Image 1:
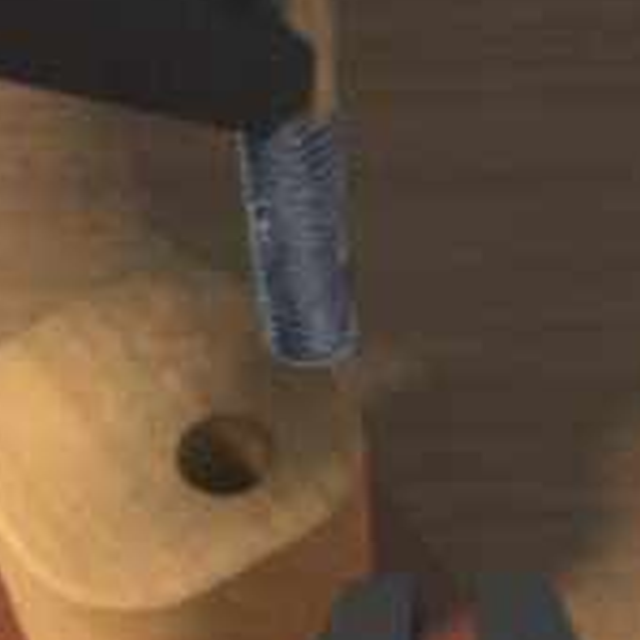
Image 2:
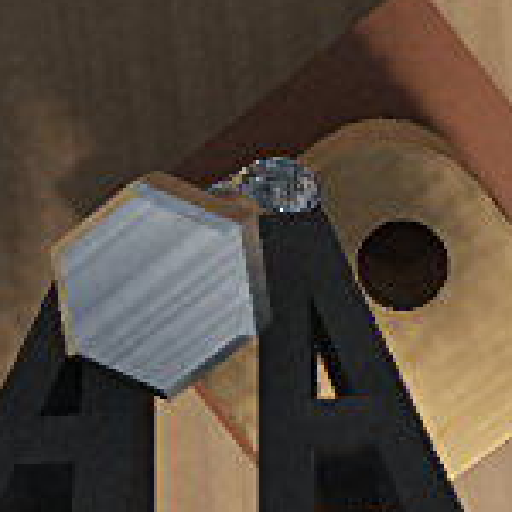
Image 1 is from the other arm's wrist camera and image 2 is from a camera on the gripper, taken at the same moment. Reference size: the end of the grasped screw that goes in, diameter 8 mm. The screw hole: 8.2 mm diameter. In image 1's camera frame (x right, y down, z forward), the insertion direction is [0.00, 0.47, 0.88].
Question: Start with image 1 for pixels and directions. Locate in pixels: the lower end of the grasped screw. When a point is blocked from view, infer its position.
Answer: x=309, y=335
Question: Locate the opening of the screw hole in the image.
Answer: x=225, y=453
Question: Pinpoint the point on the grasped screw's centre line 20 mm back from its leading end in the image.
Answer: x=290, y=143
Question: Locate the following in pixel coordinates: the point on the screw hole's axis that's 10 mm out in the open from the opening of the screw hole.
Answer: x=212, y=379
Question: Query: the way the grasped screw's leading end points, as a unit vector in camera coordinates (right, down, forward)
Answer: [0.01, 0.57, 0.82]
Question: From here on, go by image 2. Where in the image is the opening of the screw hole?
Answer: x=402, y=265
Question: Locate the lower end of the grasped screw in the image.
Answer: x=278, y=200
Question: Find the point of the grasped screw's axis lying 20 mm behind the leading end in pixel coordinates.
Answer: x=234, y=232
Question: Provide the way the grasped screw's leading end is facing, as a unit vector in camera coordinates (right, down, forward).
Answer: [0.21, -0.18, 0.96]
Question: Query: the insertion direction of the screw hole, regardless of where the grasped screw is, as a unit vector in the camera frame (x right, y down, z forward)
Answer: [0.09, -0.16, 0.98]
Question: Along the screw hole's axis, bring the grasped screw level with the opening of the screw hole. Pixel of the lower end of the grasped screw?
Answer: x=279, y=198
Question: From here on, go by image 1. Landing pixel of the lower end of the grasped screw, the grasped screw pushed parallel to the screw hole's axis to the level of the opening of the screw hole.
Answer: x=310, y=349
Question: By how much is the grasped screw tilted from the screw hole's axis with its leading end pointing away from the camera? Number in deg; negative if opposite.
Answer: -7
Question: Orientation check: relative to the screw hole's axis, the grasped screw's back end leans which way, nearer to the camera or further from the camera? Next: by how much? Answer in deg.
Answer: 7° further
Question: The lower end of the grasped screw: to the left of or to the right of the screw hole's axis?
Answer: right
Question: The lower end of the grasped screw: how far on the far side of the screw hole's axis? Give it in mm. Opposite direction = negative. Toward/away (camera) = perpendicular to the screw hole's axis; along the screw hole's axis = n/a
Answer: +9.5
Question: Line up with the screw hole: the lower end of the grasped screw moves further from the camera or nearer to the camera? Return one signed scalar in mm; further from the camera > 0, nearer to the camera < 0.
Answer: -9.5
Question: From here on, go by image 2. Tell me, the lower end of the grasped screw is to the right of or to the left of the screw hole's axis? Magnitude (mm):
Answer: 11.0 mm left
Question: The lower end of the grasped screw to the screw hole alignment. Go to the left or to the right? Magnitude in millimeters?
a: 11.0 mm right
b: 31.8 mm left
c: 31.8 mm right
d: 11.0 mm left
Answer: a
